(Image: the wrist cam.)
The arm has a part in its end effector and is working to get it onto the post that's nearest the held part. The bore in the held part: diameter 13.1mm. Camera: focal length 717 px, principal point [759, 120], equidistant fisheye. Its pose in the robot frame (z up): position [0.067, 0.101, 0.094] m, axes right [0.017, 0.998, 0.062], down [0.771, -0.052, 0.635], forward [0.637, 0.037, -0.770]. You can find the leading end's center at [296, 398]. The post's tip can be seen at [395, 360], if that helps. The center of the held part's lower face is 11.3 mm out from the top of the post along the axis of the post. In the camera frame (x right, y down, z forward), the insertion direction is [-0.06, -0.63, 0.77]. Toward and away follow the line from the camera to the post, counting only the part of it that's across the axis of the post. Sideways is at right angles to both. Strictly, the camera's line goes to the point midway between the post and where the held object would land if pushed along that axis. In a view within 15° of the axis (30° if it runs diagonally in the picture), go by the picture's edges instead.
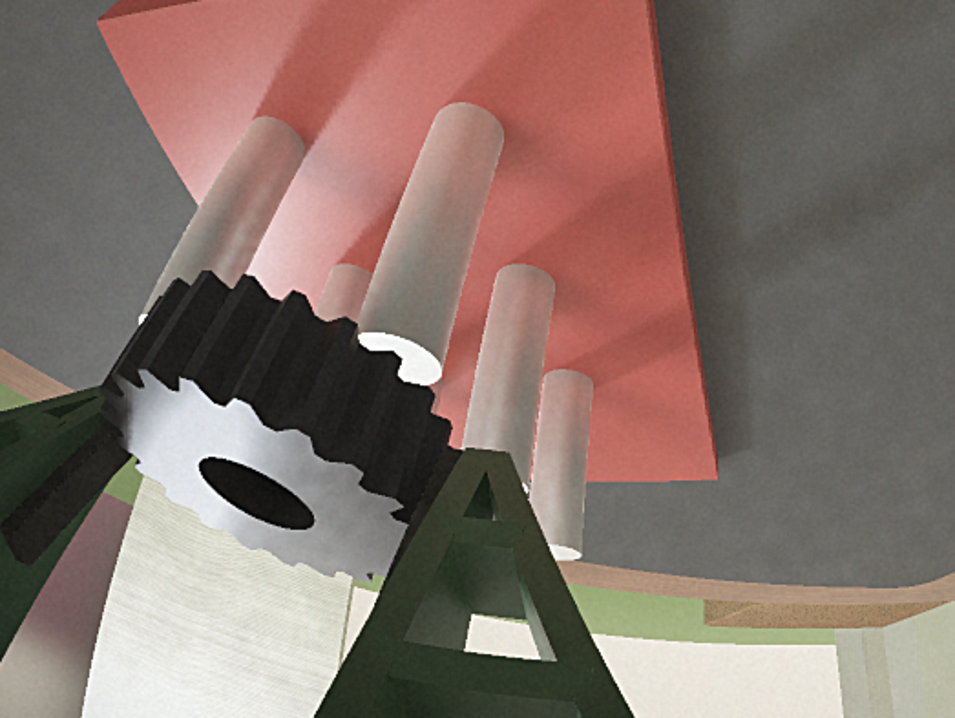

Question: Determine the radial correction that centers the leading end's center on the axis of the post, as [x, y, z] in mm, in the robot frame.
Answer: [9.1, 5.8, 0.0]
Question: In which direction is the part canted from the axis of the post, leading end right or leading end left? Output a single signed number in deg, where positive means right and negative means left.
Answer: 5
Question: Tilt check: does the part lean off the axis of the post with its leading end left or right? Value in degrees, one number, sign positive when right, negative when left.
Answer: 5
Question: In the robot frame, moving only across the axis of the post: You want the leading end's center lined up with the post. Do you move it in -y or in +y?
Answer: +y
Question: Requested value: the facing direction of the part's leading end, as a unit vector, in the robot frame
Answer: [0.15, -0.01, -0.99]
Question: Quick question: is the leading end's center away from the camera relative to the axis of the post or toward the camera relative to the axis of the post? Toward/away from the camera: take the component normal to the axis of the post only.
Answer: toward
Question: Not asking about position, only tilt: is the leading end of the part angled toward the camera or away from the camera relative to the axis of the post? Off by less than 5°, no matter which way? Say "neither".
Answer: away
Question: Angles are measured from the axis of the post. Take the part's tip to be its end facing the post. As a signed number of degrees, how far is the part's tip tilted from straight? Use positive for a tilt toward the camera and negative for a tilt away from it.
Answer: -7°
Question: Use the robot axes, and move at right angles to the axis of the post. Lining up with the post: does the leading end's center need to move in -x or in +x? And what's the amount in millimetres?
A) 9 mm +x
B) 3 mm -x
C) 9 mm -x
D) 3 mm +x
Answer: A
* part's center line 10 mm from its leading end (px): [265, 472]
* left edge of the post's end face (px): [349, 343]
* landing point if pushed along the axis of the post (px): [324, 315]
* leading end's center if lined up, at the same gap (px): [374, 441]
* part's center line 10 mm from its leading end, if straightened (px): [272, 479]
